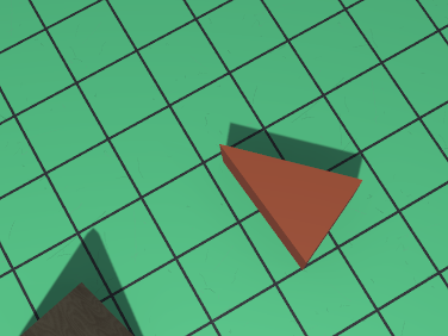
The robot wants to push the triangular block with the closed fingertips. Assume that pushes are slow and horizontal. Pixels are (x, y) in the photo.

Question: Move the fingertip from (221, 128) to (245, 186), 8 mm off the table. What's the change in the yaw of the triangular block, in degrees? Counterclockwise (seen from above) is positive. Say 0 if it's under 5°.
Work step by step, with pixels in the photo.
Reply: In the photo, it goes mostly down.
The center of mass is at (294, 201). Projected to the push's height, it's at (293, 205).
The push's line passes left of the center of mass.
Pushing down, left of the center of mass, turns it counterclockwise.
Answer: 20
